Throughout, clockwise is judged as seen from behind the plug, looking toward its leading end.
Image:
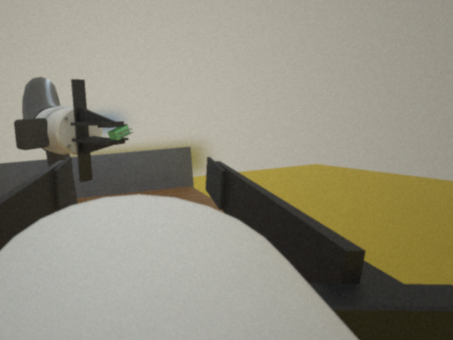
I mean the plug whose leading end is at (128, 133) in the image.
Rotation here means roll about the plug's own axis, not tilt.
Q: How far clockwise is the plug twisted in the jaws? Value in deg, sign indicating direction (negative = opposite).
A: 18
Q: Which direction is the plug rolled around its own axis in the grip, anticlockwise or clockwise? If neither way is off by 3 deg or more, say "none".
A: Clockwise
